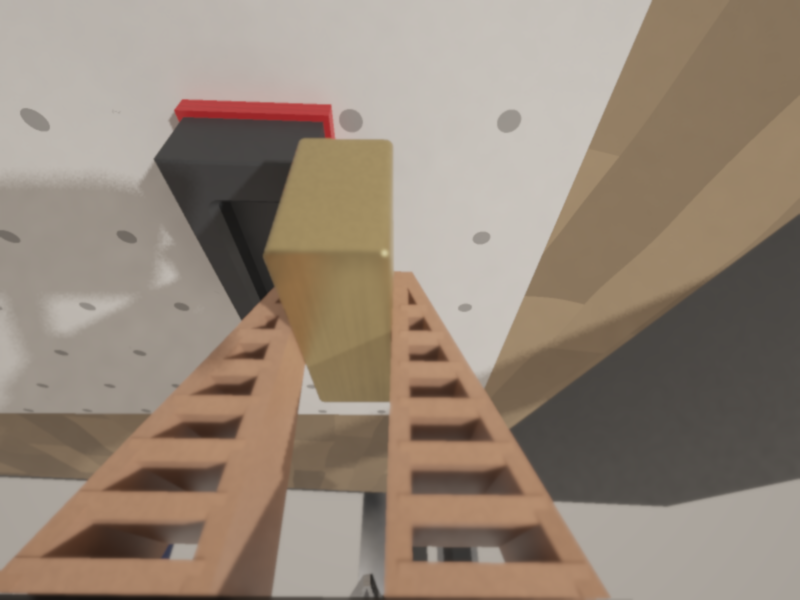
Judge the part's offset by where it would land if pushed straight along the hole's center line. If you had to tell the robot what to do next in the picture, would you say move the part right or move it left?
I'd say move it left.
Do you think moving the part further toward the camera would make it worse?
Yes
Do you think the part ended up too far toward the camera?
Yes
